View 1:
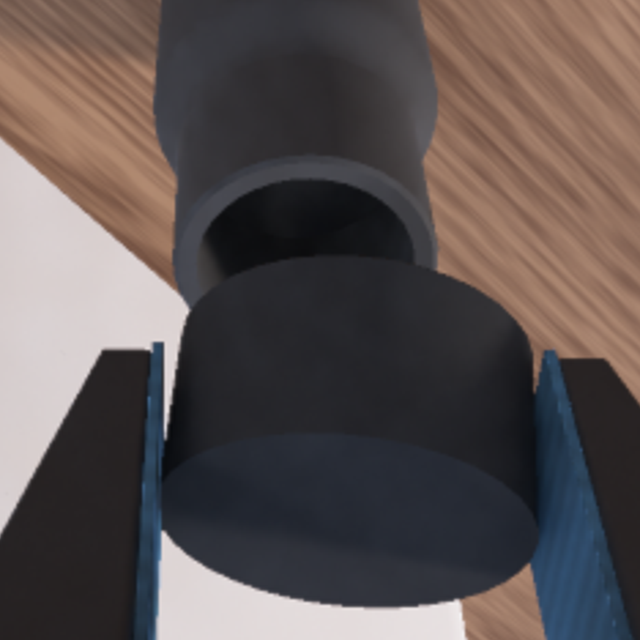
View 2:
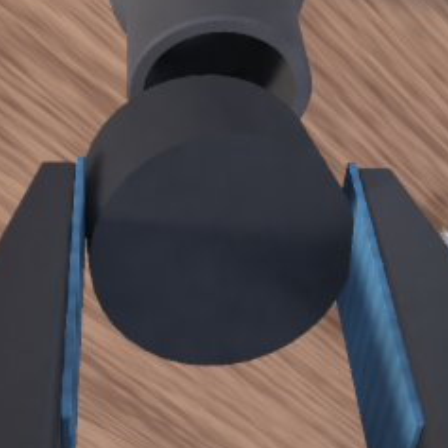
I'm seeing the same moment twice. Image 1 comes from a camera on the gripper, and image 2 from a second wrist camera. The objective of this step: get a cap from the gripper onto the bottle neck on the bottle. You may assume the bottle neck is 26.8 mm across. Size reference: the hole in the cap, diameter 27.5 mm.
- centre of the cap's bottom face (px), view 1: [354, 356]
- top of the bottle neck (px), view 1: [305, 266]
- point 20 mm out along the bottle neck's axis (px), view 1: [314, 410]
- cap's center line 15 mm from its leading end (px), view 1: [344, 508]
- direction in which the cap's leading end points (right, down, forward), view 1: [0.12, -0.75, 0.65]
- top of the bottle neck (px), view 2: [219, 93]
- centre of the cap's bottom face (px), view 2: [198, 183]
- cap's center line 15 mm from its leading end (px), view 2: [220, 246]
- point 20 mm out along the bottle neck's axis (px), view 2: [230, 192]
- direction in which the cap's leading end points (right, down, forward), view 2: [-0.09, -0.33, 0.94]
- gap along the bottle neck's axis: 15.7 mm
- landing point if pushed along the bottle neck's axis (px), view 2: [192, 106]
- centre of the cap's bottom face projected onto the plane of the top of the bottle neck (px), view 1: [343, 246]
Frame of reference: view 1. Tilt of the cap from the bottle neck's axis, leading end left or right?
right
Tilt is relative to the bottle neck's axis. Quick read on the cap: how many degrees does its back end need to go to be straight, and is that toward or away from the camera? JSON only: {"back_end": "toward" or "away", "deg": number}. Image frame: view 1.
{"back_end": "toward", "deg": 14}
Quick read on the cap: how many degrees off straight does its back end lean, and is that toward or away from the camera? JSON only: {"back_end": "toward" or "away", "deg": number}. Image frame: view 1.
{"back_end": "away", "deg": 14}
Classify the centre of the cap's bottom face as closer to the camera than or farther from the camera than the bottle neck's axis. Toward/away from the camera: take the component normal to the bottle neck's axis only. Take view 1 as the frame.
closer
